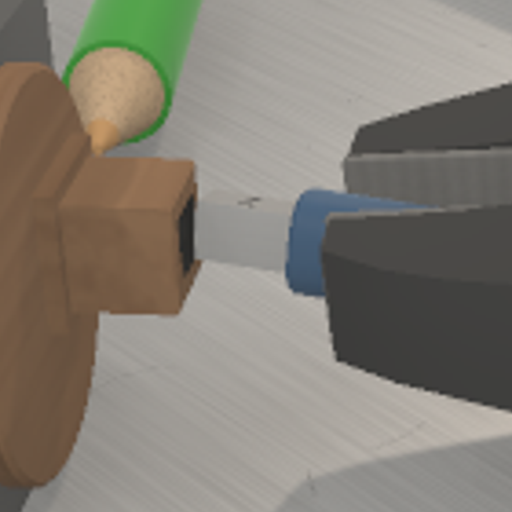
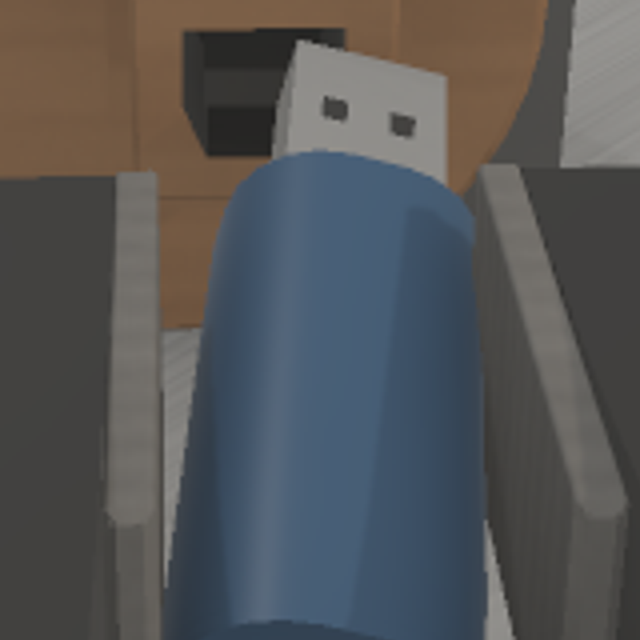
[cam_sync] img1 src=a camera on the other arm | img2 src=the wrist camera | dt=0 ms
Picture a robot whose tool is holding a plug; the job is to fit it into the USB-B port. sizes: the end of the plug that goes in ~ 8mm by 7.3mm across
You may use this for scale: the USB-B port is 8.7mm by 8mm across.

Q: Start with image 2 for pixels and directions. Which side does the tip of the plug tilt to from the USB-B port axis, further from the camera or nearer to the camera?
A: Nearer

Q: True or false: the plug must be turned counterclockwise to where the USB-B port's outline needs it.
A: True

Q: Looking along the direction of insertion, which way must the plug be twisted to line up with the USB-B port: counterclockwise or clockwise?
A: counterclockwise

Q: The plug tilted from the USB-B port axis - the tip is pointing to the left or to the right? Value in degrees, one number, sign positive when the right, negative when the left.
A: 5.5

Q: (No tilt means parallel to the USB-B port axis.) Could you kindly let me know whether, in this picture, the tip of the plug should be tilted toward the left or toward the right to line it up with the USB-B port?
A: The tip should be tilted toward the left.

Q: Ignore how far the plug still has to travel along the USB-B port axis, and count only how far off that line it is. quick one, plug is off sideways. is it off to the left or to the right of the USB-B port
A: to the right

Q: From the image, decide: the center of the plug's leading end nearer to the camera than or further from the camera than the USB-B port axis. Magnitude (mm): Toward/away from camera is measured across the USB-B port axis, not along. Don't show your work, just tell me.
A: 0.9 mm further

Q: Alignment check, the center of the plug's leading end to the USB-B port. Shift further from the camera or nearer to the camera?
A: Nearer

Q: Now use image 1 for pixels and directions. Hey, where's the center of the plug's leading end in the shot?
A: (202, 224)

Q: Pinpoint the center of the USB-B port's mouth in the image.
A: (187, 237)

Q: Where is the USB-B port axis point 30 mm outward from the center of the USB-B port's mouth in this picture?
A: (439, 245)

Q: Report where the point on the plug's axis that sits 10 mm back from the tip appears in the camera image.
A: (282, 237)

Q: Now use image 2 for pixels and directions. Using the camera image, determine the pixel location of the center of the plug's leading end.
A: (353, 109)

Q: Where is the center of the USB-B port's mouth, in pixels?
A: (263, 94)

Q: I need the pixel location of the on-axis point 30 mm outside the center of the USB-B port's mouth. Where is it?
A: (276, 448)

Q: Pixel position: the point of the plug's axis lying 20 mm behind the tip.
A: (337, 359)

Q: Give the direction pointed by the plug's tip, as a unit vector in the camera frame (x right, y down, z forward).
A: [0.11, -0.59, 0.80]

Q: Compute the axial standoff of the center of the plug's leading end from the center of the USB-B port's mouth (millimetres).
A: 0.7

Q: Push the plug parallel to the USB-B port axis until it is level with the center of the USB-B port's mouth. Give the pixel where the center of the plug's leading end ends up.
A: (352, 103)

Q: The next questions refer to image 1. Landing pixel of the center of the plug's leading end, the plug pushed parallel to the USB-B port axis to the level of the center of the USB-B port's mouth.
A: (196, 223)

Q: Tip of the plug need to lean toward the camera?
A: Yes

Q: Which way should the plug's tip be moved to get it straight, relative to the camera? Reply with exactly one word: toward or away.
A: toward

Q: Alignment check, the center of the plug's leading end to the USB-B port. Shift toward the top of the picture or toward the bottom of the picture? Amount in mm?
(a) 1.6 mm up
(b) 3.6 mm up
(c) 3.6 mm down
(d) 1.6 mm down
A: d

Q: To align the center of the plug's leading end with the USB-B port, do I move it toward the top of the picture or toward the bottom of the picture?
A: Down
